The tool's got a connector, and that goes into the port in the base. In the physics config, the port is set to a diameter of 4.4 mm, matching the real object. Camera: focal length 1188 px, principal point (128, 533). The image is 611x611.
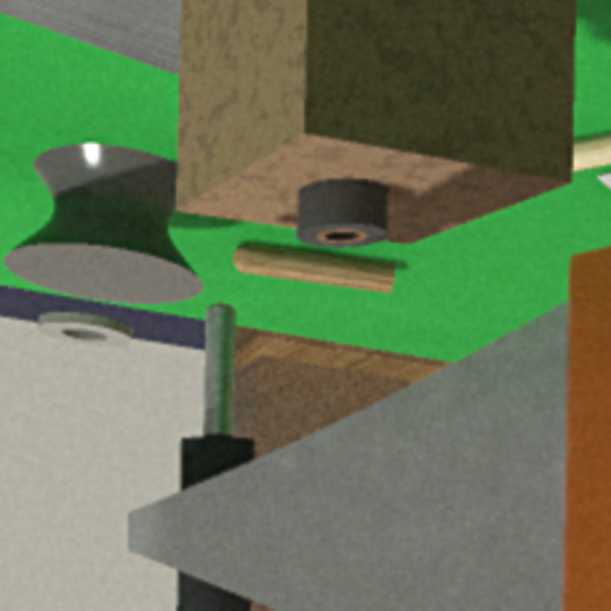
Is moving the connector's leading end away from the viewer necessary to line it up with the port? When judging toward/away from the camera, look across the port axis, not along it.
No
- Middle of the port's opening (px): (342, 236)
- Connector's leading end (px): (221, 305)
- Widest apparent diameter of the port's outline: 35 px
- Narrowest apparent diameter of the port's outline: 9 px
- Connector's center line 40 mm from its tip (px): (213, 604)
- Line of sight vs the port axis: 75.1 degrees
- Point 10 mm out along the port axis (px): (340, 314)
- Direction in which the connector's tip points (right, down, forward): [0.03, -1.00, 0.01]
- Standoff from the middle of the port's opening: 7.4 mm
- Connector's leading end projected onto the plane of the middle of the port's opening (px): (222, 250)
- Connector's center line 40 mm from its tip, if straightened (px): (213, 604)
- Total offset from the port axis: 16.8 mm
